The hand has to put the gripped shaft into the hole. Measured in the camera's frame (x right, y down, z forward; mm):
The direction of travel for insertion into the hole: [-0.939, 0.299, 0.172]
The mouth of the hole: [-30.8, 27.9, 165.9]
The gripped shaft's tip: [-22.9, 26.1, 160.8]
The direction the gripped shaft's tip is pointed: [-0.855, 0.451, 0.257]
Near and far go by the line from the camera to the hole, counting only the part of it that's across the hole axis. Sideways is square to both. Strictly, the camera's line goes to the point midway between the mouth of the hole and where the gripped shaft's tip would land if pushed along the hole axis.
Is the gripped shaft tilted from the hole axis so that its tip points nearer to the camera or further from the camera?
Further

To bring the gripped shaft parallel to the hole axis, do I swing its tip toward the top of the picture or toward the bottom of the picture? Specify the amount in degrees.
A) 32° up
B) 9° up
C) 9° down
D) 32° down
B

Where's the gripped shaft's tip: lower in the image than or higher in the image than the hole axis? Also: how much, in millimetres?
1.0 mm lower

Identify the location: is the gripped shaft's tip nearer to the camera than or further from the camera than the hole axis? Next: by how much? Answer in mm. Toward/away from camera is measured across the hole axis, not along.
3.5 mm nearer
